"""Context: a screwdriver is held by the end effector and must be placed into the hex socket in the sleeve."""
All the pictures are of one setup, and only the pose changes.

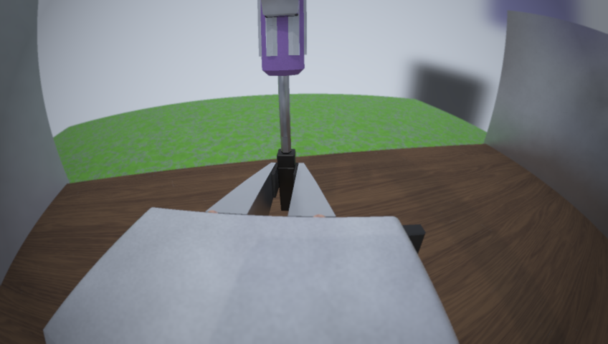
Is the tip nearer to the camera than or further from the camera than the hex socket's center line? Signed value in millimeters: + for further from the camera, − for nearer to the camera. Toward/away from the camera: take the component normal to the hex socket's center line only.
0.0
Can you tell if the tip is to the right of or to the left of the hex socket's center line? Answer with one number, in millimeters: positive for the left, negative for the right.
0.0

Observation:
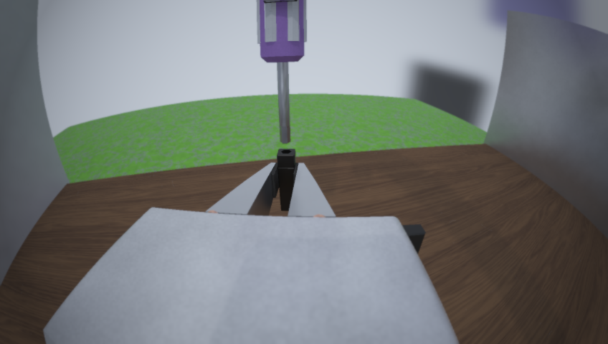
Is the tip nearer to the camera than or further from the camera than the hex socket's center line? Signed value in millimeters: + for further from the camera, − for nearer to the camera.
-2.2
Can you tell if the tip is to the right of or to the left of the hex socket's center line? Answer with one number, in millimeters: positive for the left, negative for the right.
+0.2

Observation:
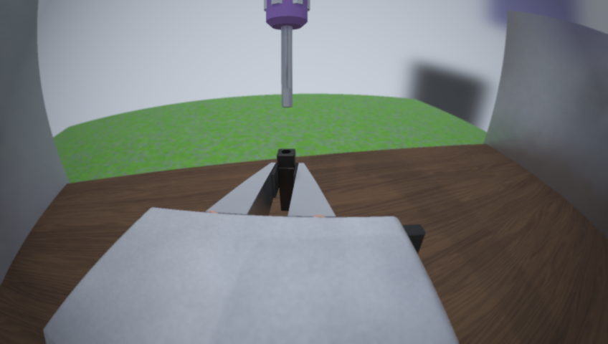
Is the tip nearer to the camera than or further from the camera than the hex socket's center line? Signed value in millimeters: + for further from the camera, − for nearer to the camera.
+0.2
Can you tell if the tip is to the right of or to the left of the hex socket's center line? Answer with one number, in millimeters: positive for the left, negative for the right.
-1.4
